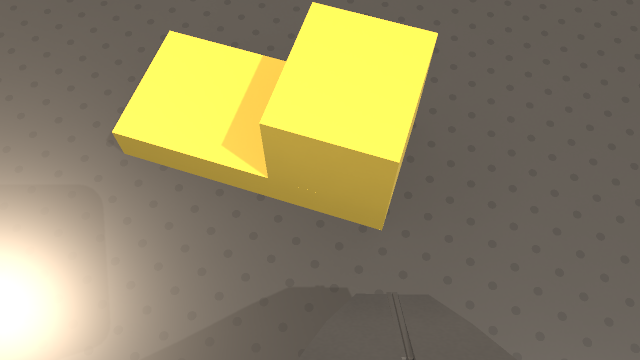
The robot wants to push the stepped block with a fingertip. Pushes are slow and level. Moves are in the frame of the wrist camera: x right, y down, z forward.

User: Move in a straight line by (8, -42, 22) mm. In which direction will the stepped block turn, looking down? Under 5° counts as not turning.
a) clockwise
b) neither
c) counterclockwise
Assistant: c
